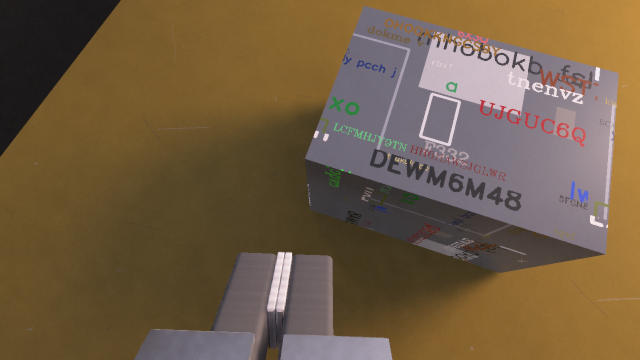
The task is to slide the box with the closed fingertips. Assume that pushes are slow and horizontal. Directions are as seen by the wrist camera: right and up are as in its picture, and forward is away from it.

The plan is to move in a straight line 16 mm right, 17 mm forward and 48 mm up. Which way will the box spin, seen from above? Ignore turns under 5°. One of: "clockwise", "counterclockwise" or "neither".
clockwise

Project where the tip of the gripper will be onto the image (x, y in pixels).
[337, 114]

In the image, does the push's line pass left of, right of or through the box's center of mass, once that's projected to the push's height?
Left of it

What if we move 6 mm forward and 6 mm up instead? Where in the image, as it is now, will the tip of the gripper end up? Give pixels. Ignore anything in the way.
[287, 244]

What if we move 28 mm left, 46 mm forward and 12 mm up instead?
[229, 213]

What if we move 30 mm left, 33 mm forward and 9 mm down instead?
[216, 272]
